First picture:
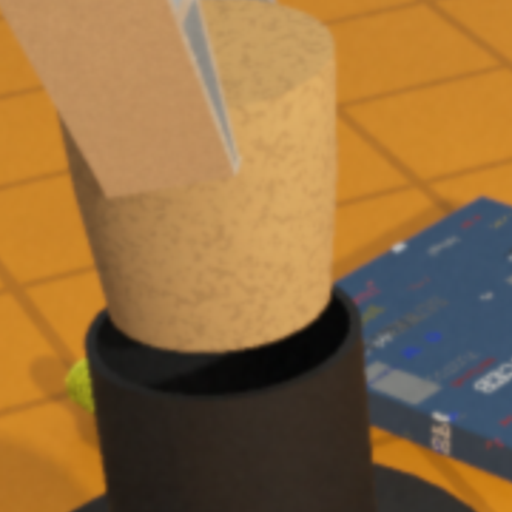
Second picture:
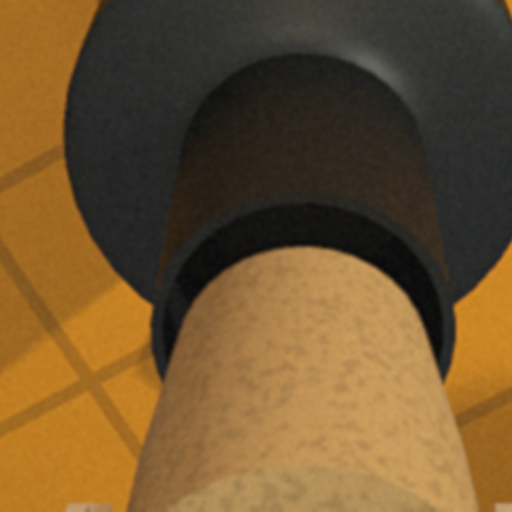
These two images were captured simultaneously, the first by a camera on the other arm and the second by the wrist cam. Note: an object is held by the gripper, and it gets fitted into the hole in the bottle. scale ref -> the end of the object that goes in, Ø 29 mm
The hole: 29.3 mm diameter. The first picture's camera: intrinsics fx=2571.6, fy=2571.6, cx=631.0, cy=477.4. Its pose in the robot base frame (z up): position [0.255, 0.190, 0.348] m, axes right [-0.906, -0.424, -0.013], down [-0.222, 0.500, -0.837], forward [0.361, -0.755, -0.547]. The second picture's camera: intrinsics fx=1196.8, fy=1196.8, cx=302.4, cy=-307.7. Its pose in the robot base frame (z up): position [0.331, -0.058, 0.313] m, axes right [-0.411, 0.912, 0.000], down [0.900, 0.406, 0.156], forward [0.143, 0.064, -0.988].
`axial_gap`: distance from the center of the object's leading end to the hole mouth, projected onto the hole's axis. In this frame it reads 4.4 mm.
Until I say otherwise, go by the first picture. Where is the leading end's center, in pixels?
(219,295)

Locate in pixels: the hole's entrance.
(223,329)

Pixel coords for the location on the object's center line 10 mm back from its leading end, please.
(210,218)

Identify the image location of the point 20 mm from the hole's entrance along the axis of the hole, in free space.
(205,173)

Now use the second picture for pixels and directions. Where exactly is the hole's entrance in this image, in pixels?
(303,332)

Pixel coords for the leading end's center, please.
(302,363)

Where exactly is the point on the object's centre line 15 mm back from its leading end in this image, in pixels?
(302,484)

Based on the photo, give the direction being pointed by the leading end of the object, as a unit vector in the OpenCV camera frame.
[0.00, -0.16, 0.99]

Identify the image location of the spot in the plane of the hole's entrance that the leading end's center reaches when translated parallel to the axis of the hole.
(302,332)

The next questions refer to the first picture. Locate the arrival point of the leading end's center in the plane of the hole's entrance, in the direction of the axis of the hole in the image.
(223,329)
